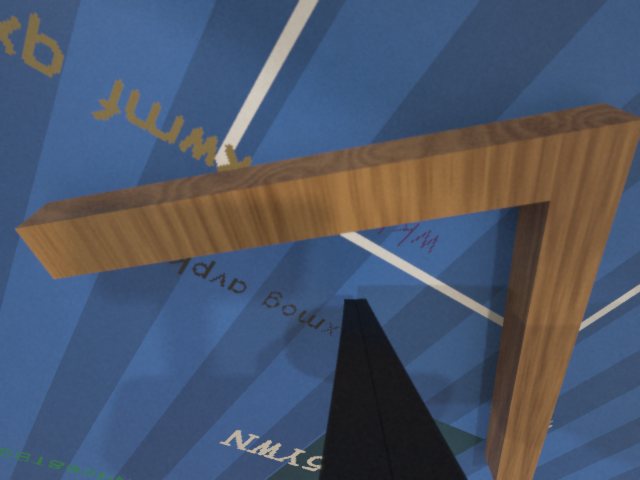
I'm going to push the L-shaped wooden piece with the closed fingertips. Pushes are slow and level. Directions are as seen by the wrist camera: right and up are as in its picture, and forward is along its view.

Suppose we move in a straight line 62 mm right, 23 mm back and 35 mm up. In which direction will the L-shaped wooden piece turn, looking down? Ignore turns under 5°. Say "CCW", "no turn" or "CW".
CW

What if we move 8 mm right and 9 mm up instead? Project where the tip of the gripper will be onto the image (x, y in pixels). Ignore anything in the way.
(382, 283)

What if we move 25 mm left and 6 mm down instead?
(266, 335)
